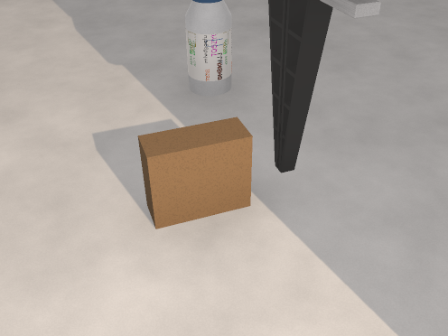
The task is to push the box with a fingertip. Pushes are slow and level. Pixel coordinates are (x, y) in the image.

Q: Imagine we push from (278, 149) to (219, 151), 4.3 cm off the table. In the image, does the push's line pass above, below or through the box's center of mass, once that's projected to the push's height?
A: Through it

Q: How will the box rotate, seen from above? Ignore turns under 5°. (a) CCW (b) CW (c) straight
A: c
